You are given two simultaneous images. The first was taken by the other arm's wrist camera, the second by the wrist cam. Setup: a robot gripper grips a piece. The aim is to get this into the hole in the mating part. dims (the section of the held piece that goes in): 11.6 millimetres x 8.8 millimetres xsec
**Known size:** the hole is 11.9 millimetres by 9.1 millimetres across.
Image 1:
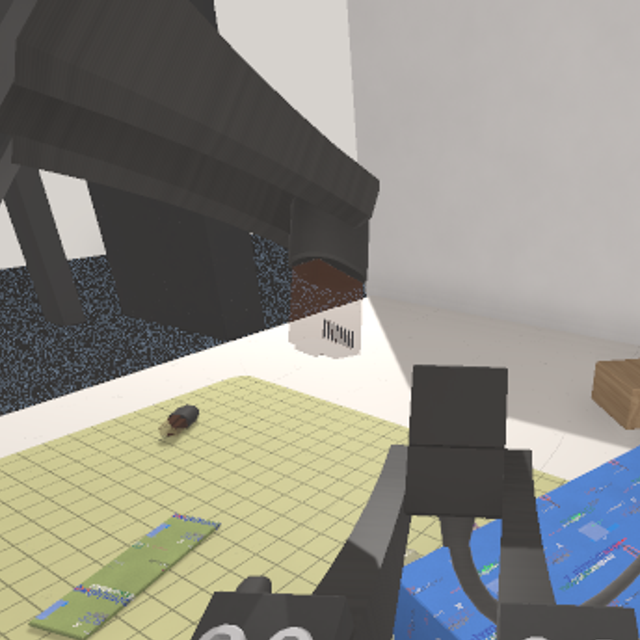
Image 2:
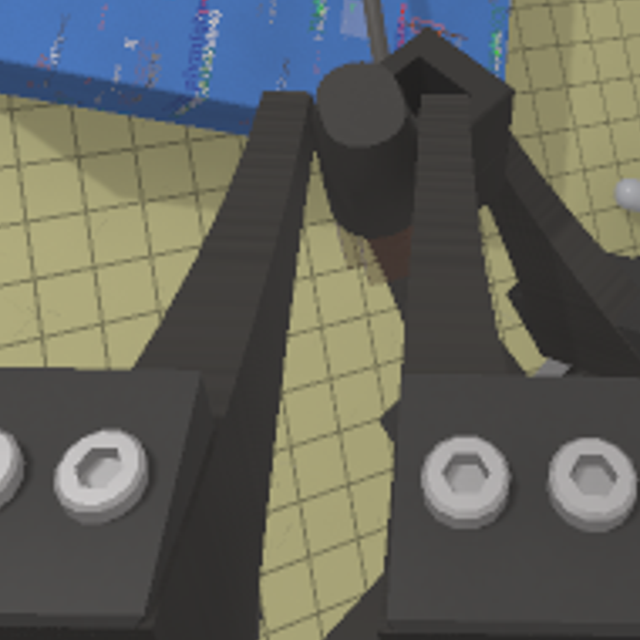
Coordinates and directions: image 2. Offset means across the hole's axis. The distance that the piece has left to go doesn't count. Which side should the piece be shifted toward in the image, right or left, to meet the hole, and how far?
Right, 7.6 mm

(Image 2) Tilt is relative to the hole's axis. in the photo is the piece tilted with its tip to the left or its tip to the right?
right

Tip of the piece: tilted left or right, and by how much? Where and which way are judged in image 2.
Right by 2.4°

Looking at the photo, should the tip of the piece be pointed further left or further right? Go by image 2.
It should be pointed further left.

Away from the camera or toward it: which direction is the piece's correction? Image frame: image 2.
Away from the camera.

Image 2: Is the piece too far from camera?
No

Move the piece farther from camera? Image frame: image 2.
Yes

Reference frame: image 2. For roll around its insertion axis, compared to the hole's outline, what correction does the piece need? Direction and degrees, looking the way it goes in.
Counterclockwise 28.5°
